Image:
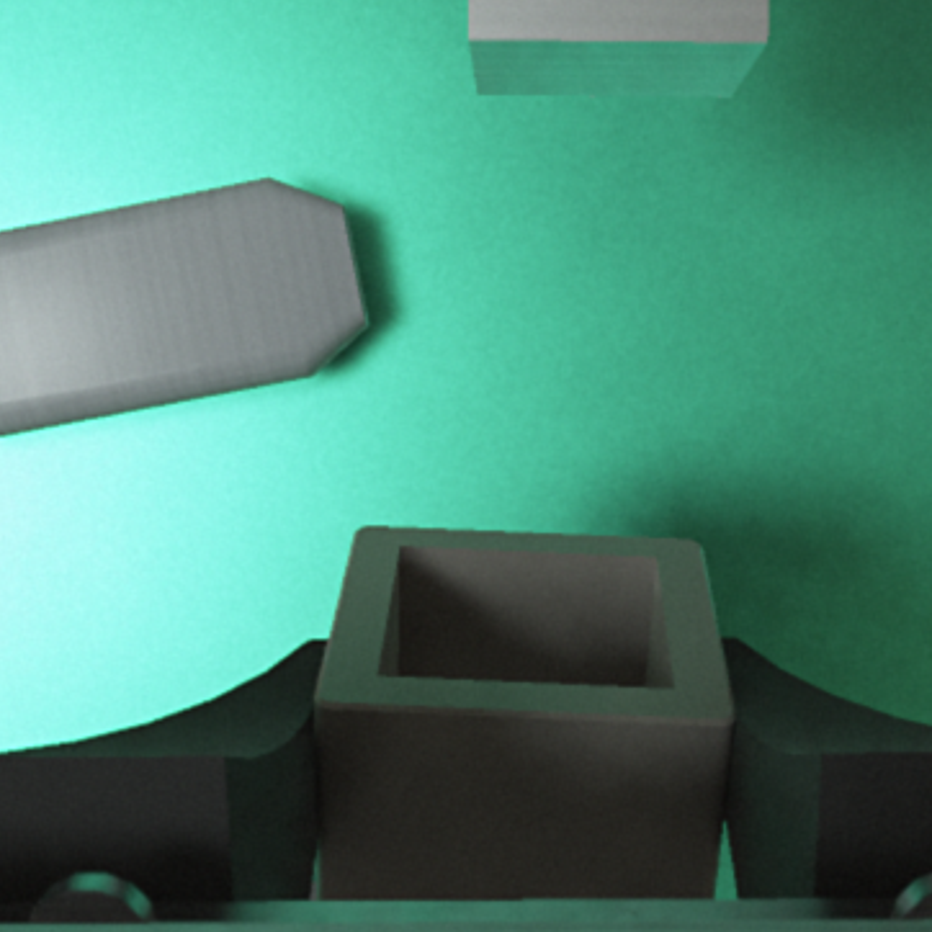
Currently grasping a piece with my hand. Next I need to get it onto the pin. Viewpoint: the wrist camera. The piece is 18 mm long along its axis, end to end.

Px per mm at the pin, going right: 16.4
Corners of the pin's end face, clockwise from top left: [468, 39], [767, 42], [731, 97], [477, 94]
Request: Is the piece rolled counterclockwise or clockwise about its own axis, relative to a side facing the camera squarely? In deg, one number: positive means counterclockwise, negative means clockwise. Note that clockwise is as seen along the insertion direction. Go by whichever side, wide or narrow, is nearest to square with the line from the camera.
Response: -0.9
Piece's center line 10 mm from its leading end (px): [520, 744]
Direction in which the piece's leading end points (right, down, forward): [0.04, -0.91, -0.42]
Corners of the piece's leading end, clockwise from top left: [355, 522], [701, 538], [739, 722], [311, 703]
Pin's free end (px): [610, 70]
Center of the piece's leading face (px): [527, 612]
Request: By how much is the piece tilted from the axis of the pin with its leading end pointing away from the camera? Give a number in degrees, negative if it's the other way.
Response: -20.9
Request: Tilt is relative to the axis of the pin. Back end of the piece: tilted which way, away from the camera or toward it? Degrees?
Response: Away from the camera, 20.9°
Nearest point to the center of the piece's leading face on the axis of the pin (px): [601, 618]
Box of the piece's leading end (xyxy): [311, 522, 739, 722]
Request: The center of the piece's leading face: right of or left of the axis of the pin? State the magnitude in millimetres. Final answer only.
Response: 4.7 mm left
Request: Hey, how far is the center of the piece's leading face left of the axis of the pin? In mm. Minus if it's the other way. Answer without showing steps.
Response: 4.7
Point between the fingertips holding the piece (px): [522, 666]
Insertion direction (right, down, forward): [0.01, -1.00, -0.07]
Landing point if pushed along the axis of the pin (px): [533, 78]
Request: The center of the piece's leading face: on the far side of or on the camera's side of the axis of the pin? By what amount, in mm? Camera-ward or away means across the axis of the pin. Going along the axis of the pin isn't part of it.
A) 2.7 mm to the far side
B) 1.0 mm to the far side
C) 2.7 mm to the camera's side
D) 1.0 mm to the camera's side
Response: A
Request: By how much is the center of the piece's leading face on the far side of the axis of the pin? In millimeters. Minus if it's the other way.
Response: 2.7
